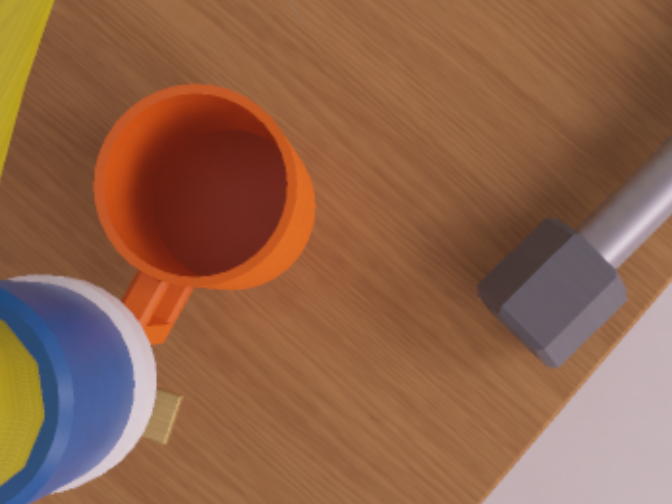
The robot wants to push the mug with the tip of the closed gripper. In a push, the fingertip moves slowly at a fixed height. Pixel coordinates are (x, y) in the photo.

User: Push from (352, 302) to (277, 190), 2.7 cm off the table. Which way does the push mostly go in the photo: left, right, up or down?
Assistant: up

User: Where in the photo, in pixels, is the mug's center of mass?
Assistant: (210, 211)

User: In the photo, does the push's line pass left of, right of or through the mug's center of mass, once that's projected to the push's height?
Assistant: Right of it

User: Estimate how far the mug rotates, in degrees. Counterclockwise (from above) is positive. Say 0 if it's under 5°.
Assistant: 41
